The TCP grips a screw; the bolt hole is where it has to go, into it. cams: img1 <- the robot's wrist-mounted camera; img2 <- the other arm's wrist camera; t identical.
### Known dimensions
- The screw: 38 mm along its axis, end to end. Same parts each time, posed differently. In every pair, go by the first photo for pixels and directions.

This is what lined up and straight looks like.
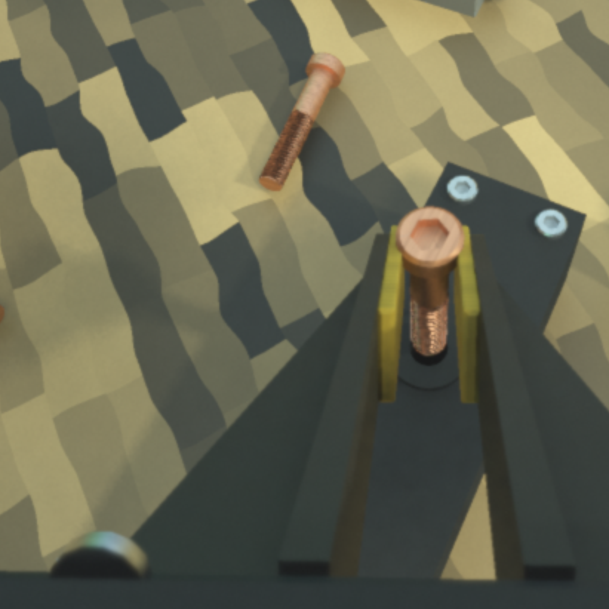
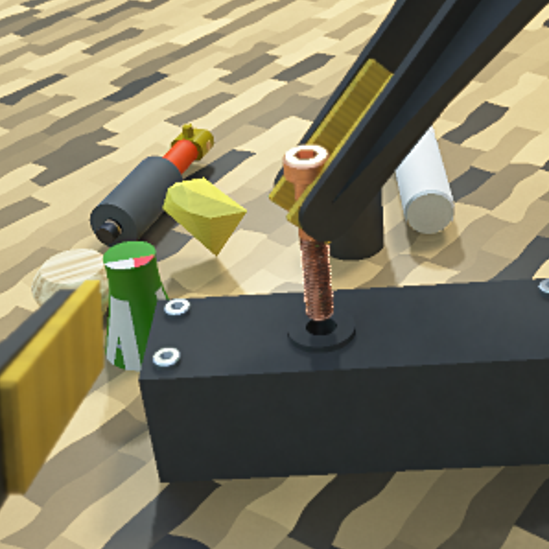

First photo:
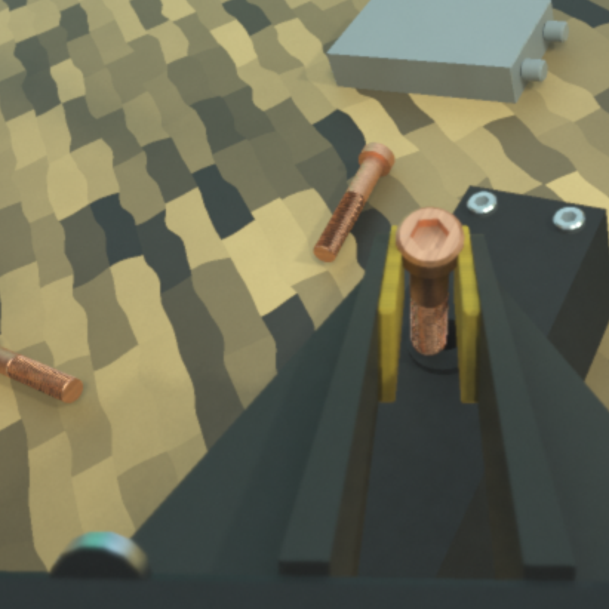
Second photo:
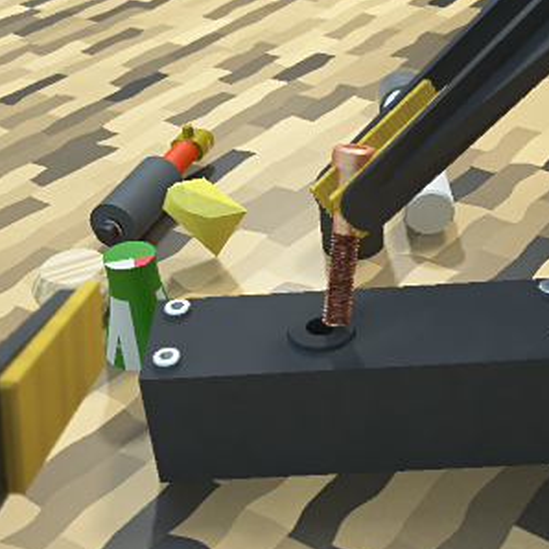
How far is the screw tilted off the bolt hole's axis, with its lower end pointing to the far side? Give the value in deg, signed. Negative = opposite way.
19
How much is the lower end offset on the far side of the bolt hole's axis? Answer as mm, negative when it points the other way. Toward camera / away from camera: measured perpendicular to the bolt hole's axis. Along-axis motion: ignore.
-1
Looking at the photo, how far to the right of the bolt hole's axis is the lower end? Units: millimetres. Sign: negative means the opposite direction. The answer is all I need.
-3
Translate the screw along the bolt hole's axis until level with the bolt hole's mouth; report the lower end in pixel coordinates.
(431, 346)
